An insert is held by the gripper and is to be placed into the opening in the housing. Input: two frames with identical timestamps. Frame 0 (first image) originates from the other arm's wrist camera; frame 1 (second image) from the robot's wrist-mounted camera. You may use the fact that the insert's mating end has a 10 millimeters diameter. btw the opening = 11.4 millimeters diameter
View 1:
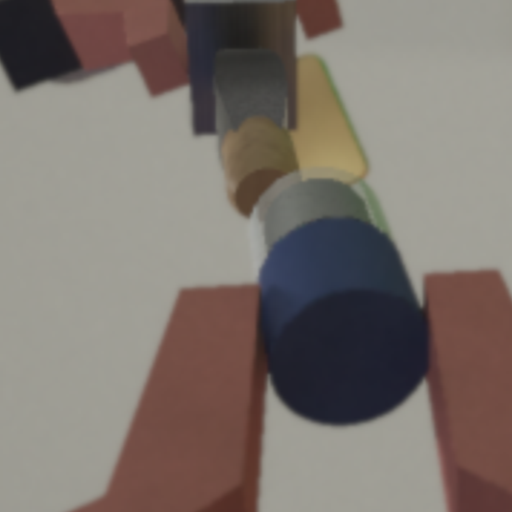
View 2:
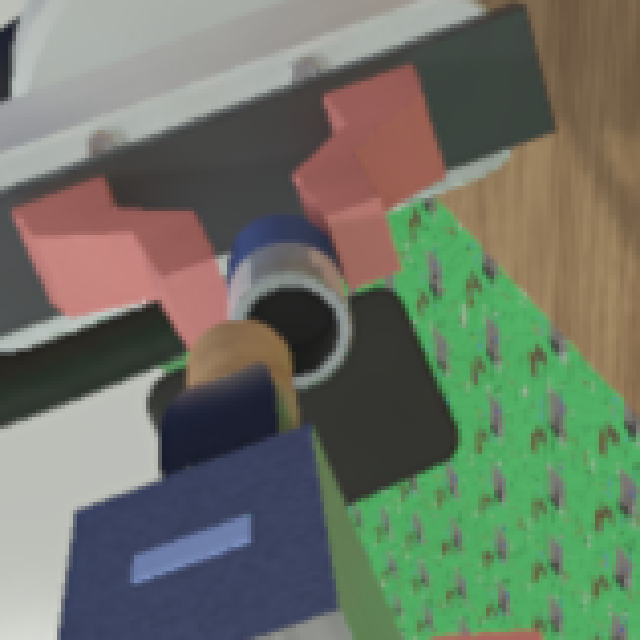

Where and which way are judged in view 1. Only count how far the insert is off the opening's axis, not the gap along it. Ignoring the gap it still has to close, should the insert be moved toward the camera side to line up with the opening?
Yes
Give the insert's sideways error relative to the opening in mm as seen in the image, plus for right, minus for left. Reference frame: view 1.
-5 mm
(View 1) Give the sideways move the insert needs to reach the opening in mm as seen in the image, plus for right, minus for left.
+5 mm
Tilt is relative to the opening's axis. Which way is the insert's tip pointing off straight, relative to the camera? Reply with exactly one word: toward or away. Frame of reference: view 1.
away
